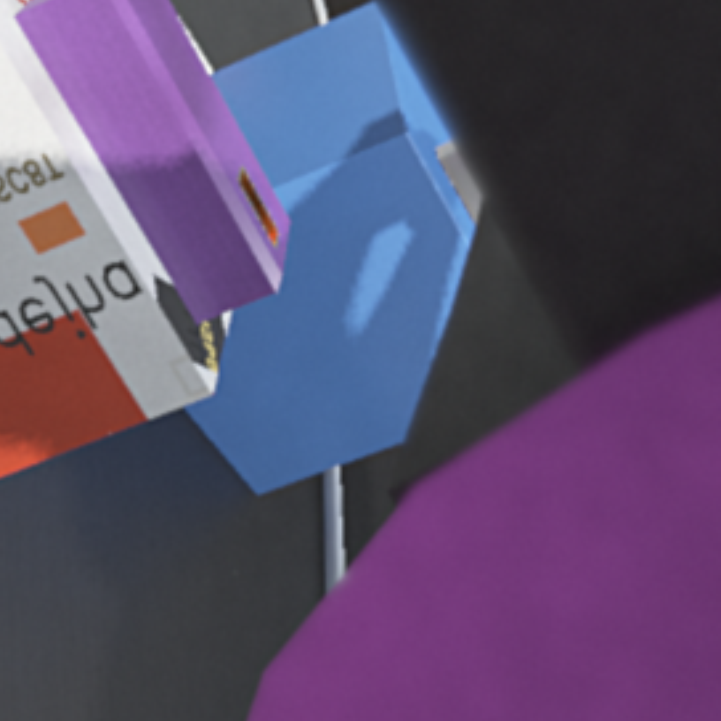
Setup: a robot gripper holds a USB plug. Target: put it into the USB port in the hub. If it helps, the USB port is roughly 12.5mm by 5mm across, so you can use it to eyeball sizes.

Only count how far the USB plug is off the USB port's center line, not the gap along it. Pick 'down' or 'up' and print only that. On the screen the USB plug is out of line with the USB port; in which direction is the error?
down
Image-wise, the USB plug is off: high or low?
Low
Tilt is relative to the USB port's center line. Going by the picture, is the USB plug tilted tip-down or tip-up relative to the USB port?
tip-down
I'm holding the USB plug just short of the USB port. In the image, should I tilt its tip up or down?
Up
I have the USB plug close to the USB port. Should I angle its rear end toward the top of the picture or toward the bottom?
Bottom
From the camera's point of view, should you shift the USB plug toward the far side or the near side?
The far side
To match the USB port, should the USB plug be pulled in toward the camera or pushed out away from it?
Pushed out
